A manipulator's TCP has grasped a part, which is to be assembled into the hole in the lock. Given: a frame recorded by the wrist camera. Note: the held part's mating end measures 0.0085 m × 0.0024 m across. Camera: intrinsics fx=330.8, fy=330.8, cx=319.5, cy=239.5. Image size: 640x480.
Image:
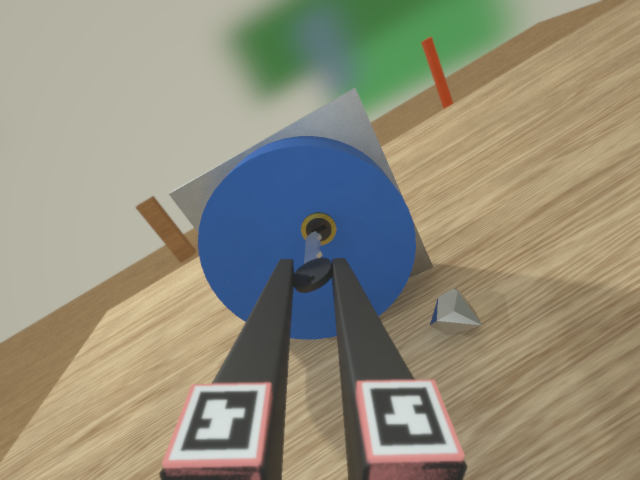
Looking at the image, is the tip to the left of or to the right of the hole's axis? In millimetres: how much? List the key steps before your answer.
Tip at [314, 233], hole at [318, 229]
Gap along the axis ≈ 5.7 mm
Pushed straight in, it lands at [314, 229]
Its miss has a component of 4.2 px to the left
Scale that way ≈ 1.8 px/mm
Offset = 4.2 / 1.8 = 2.3 mm
=> left, 2.3 mm
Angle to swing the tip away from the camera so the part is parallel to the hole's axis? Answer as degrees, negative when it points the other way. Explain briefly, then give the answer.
Tip at [314, 233]
30 mm back along its center line: [313, 263]
If it were straight, that would be at [314, 261]
The difference has a component of 2.0 px further from the camera
At about 1.9 px/mm, that's 2.0 / 1.9 = 1.1 mm
Its rear end leans asin(1.1 / 30) = 2° that way, so its tip points nearer to the camera
=> 2
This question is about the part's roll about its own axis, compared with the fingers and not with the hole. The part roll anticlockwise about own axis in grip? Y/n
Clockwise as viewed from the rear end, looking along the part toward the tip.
yes
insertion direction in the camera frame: [-0.01, -0.43, 0.90]
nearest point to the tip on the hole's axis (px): [318, 234]
